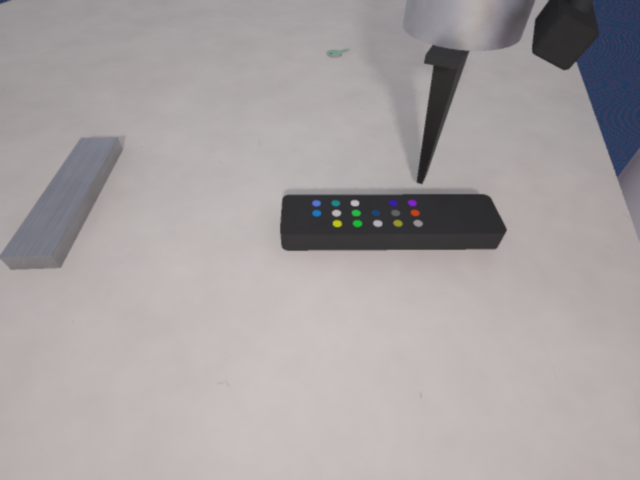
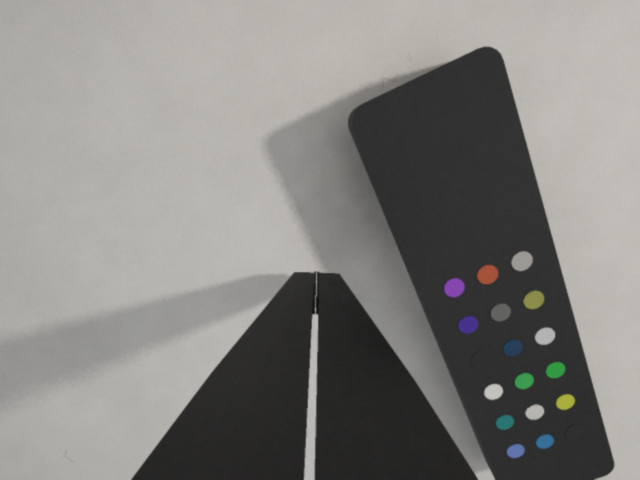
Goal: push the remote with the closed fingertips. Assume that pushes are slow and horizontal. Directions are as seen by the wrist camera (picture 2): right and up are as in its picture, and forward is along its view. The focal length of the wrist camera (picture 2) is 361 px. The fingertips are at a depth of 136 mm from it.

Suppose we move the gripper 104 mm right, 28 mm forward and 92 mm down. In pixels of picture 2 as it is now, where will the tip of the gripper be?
(544, 473)

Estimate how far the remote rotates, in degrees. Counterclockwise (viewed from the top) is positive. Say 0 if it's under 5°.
13

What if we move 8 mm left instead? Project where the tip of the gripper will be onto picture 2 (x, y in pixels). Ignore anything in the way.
(294, 277)
